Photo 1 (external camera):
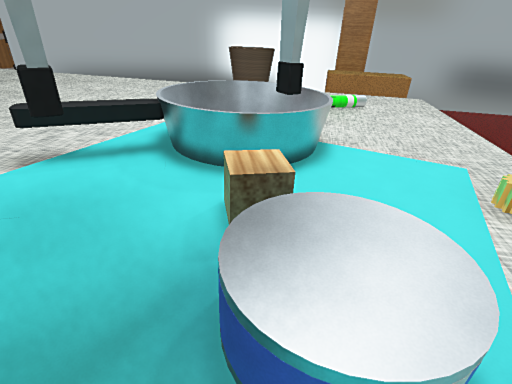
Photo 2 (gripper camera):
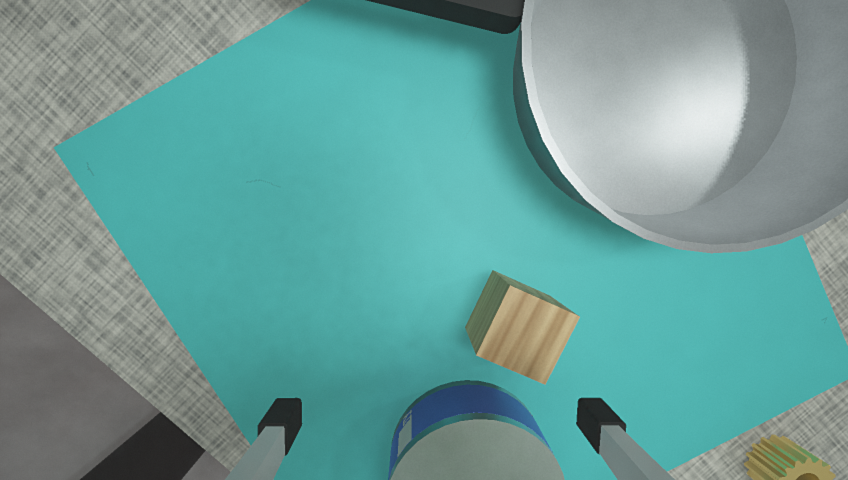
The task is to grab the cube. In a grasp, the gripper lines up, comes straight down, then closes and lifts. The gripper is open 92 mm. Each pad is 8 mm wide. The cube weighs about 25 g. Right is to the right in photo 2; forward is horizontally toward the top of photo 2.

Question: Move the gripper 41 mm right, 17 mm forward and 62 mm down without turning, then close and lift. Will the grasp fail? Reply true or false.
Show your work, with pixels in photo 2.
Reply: Open fingertips: (422, 305) and (602, 306)
Their height above the table: 11 mm
Way in: clear.
The fingers overlap it by 24 mm from their tips.
Width at the pads: 40 mm
Once gripped, the pads press on it about 10° from head-on.
Weight: about 25 g
Center of mass: (516, 322), 7 mm horizontally from the middle of where it's gripped
The pads can hold that.
Answer: false

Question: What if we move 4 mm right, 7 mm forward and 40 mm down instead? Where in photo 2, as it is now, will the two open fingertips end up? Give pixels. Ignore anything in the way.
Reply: (340, 343) and (546, 344)

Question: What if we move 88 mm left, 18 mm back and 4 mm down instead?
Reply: (48, 457) and (320, 456)
